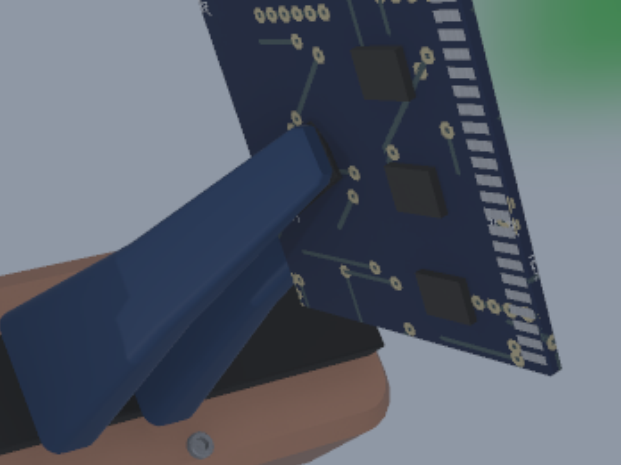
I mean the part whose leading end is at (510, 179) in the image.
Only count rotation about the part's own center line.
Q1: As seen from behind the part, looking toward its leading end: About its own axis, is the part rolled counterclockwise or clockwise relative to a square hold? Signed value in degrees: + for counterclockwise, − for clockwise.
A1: -19.9
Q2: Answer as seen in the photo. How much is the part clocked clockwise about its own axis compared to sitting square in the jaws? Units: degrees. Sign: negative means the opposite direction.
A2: -19.9
